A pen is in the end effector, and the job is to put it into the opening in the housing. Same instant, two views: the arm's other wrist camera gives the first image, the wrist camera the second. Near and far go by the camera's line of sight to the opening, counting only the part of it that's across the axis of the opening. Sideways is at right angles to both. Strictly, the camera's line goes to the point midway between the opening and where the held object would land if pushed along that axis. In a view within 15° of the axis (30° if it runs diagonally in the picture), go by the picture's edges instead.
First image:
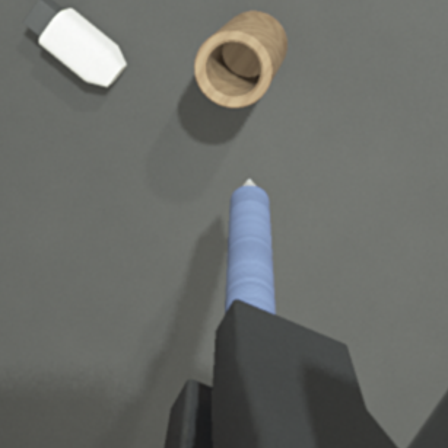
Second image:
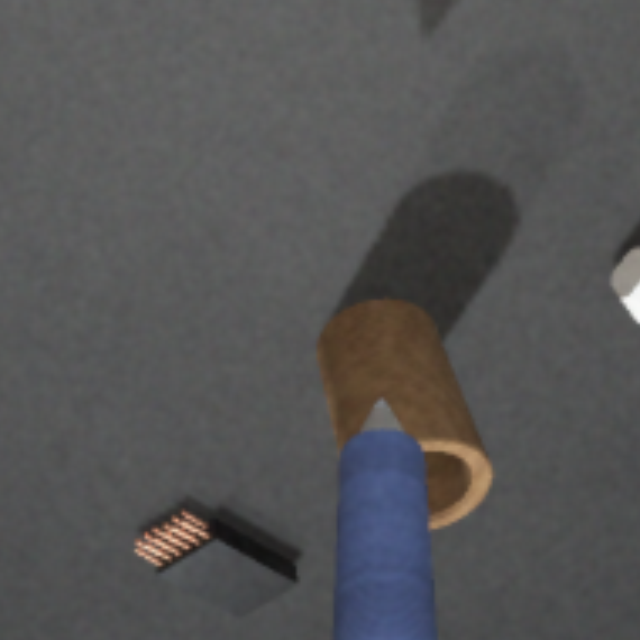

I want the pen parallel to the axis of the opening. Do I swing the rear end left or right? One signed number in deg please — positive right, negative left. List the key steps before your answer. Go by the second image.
Leading end at [381, 401]
30 mm back along its center line: [383, 560]
If it were straight, that would be at [433, 571]
The difference has a component of 43.5 px left
At about 9.6 px/mm, that's 43.5 / 9.6 = 4.5 mm
Its rear end leans asin(4.5 / 30) = 9° that way, so its leading end points right
Final answer: 9
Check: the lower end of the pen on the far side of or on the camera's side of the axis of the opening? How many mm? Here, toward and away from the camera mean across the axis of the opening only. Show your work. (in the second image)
The second image: leading end at [381, 401], opening at [422, 489]
The first image: leading end at [249, 181], opening at [232, 69]
Let g be the gap along the axis, d the offset away from the second image's camera, and s the offset to the right in the second image
s ≈ -1.8 mm
In the second image it looks -12.8 mm out along the axis: 0.75 g + 0.67 d = -12.8
In the first image it looks 20.0 mm out along the axis: 0.29 g - 0.65 d + 0.7 s = 20.0
Solving: g = 8.7 mm, d = -28.8 mm
Final answer: 28.8 mm to the camera's side
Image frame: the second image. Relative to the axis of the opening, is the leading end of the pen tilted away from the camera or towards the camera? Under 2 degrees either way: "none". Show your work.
Leading end at [381, 401]
30 mm back along its center line: [383, 560]
If it were straight, that would be at [433, 571]
The difference has a component of 19.3 px towards the camera
At about 5.39 px/mm, that's 19.3 / 5.39 = 3.6 mm
Its rear end leans asin(3.6 / 30) = 7° that way, so its leading end points away from the camera
Final answer: Away
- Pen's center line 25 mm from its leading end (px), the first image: [249, 229]
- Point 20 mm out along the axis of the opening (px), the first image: [217, 87]
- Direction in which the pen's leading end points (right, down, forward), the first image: [-0.02, -0.30, 0.96]
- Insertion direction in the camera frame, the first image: [0.15, -0.20, 0.97]
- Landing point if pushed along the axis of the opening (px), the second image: [369, 361]
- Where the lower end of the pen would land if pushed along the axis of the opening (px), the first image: [254, 169]
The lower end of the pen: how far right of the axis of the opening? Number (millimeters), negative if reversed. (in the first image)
19.3
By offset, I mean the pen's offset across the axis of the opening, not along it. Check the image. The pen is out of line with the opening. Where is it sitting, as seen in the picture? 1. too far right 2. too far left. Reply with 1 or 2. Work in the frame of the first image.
1
